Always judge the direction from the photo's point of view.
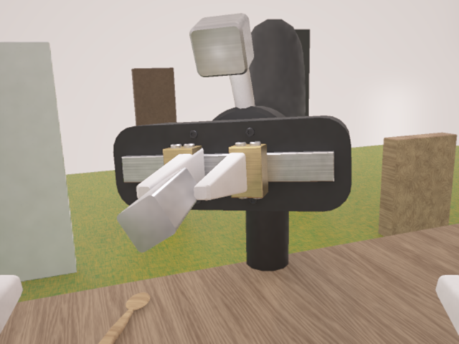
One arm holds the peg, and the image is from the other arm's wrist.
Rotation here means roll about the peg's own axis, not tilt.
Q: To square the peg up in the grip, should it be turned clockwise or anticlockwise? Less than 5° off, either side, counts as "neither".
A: clockwise
